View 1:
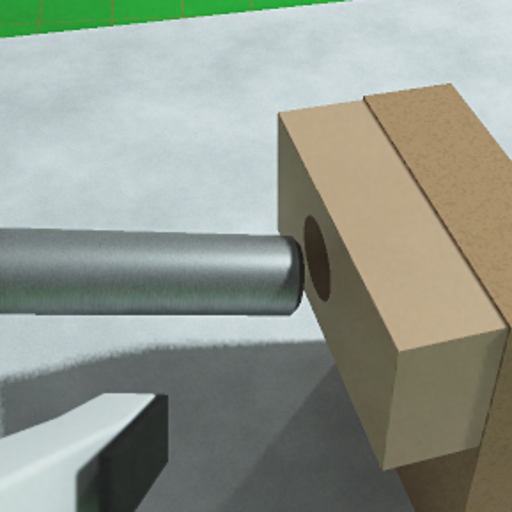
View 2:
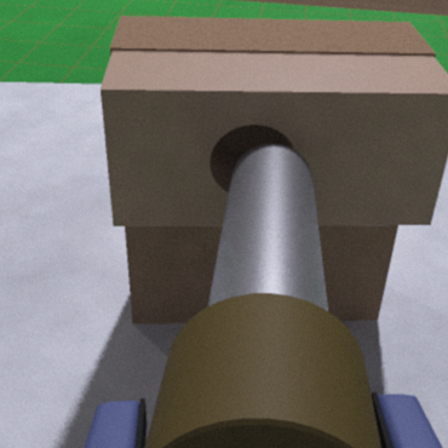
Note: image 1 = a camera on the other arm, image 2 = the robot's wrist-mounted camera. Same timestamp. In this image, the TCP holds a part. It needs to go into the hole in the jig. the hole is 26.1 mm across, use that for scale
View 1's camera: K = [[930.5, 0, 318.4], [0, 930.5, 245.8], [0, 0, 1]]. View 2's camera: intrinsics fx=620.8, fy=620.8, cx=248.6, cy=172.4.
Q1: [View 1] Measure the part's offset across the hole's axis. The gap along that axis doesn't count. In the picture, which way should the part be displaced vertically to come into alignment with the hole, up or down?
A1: Up
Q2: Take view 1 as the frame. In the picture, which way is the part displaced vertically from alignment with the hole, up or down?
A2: Down
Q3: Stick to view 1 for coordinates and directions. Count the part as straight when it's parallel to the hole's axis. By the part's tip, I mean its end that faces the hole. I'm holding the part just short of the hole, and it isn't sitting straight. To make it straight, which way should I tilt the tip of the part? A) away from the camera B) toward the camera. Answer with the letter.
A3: B
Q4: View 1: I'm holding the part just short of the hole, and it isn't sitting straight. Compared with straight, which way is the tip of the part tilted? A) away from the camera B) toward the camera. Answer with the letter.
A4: A
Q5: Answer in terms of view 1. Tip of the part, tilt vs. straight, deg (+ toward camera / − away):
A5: -2°
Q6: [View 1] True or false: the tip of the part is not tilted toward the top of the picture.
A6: True
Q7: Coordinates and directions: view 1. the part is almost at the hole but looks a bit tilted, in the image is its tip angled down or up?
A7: its tip is angled down.
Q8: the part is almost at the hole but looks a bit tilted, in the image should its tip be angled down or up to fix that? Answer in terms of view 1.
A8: its tip should be angled up.
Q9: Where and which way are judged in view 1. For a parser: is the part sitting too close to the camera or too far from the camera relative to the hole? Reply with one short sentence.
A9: It is too close to the camera.
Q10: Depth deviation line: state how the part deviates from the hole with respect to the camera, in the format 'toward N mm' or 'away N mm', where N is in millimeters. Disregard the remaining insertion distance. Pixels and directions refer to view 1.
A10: toward 3.3 mm
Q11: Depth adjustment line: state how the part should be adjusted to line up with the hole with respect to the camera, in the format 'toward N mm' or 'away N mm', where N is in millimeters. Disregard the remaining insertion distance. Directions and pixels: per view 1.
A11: away 3.3 mm
